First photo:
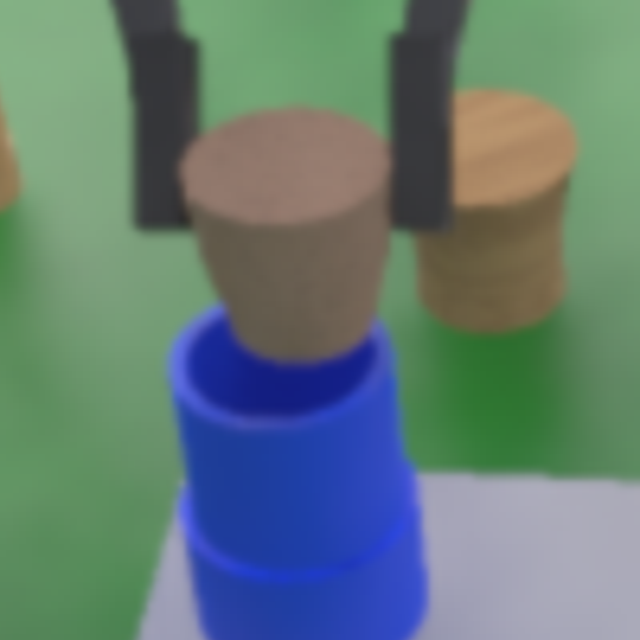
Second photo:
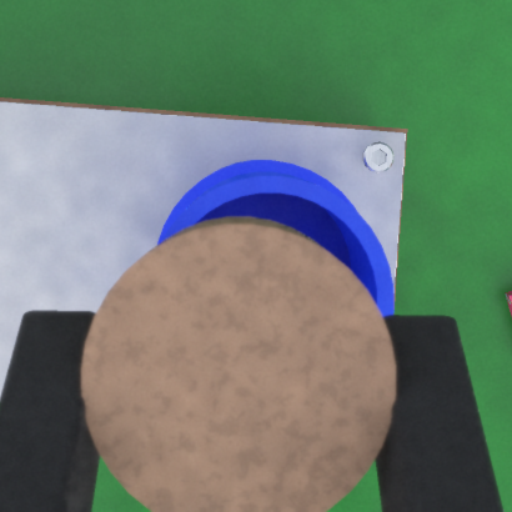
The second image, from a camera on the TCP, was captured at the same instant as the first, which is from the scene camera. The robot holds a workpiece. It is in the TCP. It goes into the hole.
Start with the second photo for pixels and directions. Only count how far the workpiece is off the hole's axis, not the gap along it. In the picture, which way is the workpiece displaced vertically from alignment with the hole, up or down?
Down

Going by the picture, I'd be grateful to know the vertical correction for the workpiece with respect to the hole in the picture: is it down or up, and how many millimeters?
Up, 0.7 mm

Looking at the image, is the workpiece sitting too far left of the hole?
Yes

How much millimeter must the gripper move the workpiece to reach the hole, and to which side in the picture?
4.4 mm to the right

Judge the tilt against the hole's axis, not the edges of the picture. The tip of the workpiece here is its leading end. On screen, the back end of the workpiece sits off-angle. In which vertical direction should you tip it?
Up

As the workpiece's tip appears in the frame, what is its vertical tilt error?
Tip tilted up
